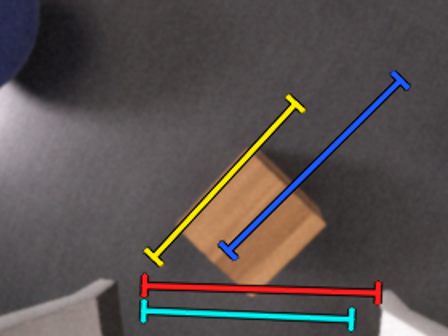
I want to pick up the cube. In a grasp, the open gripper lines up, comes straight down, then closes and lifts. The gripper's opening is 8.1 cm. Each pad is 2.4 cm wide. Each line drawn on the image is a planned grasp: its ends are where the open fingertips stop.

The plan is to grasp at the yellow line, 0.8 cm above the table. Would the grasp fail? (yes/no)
no
